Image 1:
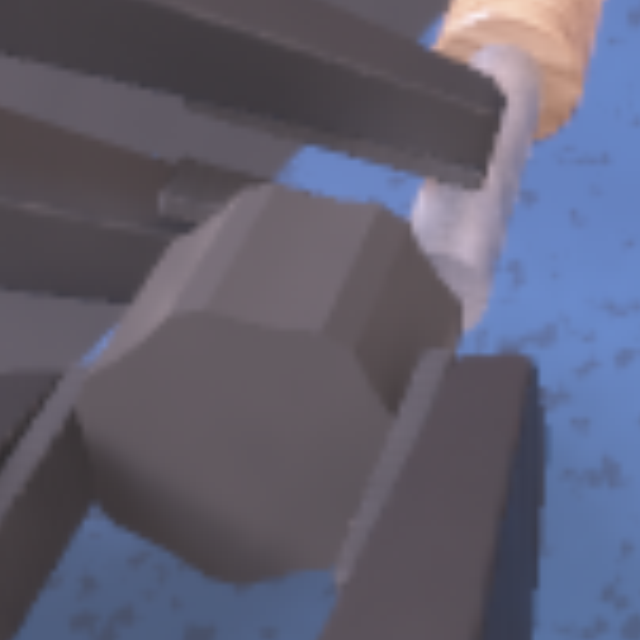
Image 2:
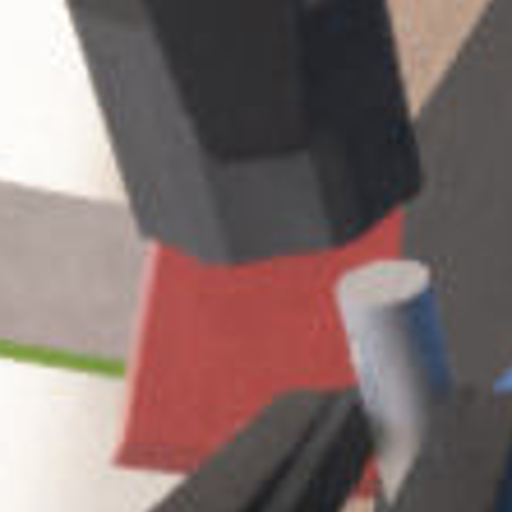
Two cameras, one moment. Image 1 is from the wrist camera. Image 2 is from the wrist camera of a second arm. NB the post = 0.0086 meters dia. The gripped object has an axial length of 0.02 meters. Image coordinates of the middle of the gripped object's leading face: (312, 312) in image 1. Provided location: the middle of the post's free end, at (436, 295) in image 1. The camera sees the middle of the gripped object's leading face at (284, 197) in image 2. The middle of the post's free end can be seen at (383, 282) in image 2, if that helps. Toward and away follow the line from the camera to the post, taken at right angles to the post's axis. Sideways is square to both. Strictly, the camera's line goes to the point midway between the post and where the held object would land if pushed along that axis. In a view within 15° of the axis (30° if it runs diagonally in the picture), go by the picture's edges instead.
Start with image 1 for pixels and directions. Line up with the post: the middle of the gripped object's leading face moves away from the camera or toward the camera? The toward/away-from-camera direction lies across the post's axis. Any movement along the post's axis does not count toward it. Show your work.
Image 1: leading end at (312, 312), post at (436, 295)
Image 2: leading end at (284, 197), post at (383, 282)
Let g be the gap along the axis, d the offset away from image 1's camera, and s the offset to the right in image 1
s ≈ -8.7 mm
In image 1 it looks 4.0 mm out along the axis: 0.51 g + 0.86 d + 0.04 s = 4.0
In image 2 it looks 8.6 mm out along the axis: 0.88 g - 0.21 d + 0.43 s = 8.6
Solving: g = 13.3 mm, d = -2.9 mm
=> Away

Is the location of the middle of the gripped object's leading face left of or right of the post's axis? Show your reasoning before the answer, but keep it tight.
Leading end at (312, 312), post at (436, 295)
Gap along the axis ≈ 13.3 mm
Pushed straight on, it lands at (346, 234)
Its miss has a component of 106.0 px left
Scale that way ≈ 12.18 px/mm
Offset = 106.0 / 12.18 = 8.7 mm
=> Left
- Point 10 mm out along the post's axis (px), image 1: (417, 355)
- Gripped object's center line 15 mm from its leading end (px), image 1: (263, 414)
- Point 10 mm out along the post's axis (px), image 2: (362, 187)
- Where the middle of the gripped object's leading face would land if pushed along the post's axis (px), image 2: (318, 329)
